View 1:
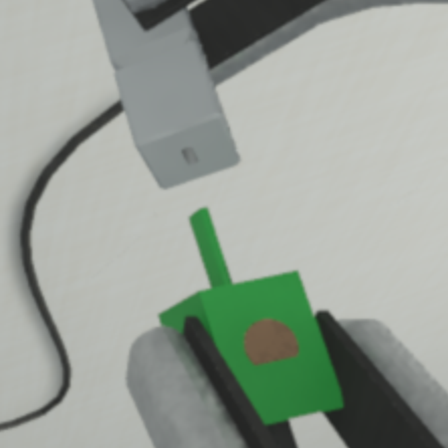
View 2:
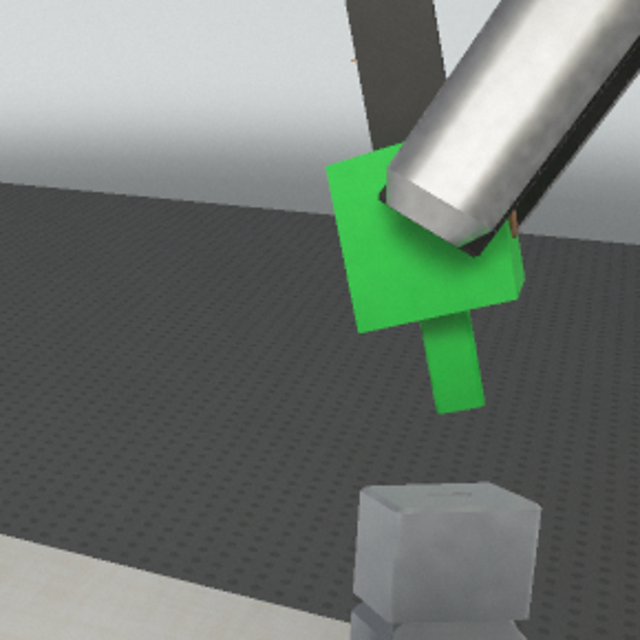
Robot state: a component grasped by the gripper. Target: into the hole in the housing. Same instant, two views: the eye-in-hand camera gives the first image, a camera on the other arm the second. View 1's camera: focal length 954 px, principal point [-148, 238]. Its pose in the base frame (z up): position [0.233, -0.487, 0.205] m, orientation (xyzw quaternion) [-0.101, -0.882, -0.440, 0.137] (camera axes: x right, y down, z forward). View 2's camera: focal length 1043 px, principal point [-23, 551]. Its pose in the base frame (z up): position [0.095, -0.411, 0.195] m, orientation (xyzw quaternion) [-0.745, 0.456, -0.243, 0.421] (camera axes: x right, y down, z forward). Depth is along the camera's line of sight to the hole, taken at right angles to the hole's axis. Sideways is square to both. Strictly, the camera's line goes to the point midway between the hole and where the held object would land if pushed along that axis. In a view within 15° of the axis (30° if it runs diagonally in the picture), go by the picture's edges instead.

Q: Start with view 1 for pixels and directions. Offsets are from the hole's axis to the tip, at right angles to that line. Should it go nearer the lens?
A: No
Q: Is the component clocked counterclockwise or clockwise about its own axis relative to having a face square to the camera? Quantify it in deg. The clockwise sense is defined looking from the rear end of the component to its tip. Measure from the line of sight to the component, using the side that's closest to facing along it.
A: 25.4° clockwise
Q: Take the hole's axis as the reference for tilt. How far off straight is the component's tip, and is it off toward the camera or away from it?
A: 14.8°, toward the camera
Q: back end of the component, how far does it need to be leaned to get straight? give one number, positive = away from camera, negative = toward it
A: -14.8°
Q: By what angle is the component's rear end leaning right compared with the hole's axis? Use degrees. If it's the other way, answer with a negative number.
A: 0.3
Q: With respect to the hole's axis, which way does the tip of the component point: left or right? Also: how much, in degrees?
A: 0.3° left
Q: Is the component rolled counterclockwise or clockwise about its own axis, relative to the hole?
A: clockwise
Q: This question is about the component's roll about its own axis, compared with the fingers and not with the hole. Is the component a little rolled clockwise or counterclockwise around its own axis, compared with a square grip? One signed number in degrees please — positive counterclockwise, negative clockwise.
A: -2.0
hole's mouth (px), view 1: [189, 155]
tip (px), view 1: [197, 212]
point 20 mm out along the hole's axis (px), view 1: [245, 328]
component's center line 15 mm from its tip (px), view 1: [244, 355]
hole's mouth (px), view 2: [447, 494]
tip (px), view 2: [460, 409]
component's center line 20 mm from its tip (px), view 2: [417, 162]
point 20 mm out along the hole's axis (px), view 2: [470, 245]
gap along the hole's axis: 7.0 mm
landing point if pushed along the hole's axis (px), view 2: [452, 491]
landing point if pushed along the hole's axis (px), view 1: [179, 155]
